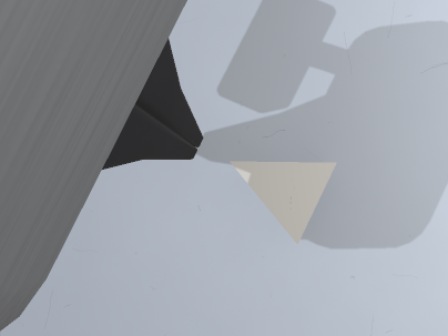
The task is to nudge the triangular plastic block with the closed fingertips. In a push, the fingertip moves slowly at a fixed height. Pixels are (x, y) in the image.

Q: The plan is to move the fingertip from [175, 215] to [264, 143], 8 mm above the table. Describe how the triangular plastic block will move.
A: It slides, and turns clockwise by about 45° (seen from above).
